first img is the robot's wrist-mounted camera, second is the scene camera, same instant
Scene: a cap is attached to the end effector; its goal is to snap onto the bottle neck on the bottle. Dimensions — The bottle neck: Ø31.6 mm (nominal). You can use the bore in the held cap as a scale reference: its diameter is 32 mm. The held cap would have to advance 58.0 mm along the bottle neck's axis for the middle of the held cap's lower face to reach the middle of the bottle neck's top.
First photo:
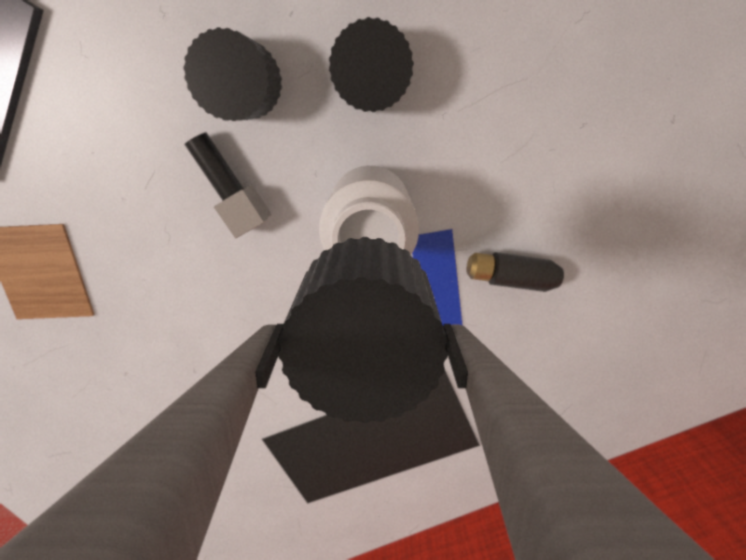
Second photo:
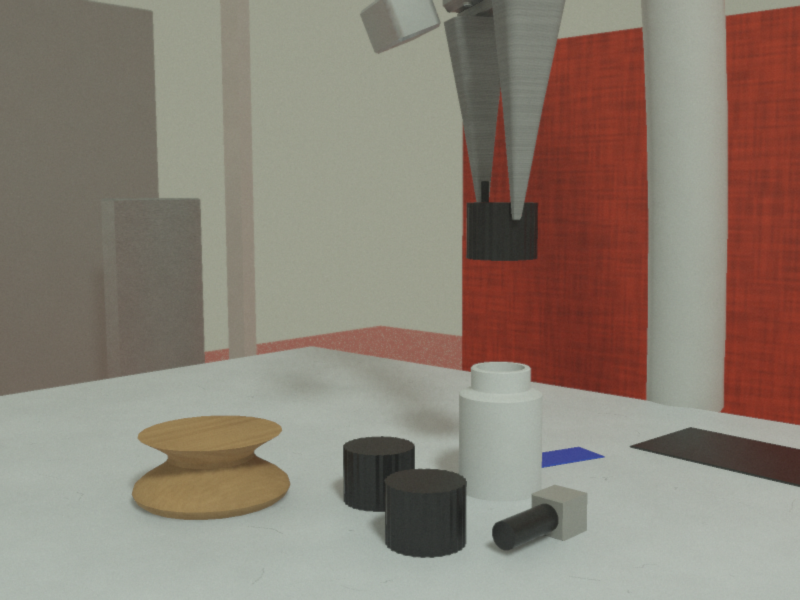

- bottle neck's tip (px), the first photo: (368, 240)
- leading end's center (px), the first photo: (366, 299)
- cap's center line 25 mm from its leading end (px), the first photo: (363, 345)
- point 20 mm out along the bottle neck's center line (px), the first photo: (367, 256)
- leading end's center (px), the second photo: (501, 258)
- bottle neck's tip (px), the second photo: (500, 367)
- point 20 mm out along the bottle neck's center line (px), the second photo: (501, 329)
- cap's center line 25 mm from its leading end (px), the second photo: (502, 210)
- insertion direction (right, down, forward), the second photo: [0.00, 0.99, 0.11]
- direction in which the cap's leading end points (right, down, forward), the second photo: [0.00, 0.99, 0.12]
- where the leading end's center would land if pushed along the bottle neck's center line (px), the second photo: (500, 367)
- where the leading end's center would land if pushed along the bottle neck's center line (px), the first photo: (368, 240)
